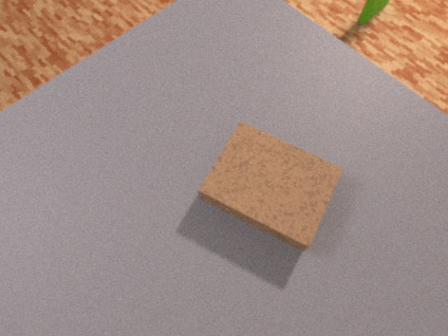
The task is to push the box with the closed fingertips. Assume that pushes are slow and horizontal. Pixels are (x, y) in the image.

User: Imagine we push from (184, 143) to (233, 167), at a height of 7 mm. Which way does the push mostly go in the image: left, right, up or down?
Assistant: right

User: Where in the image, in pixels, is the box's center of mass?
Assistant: (270, 183)

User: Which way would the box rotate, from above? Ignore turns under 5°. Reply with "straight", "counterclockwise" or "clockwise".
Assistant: straight
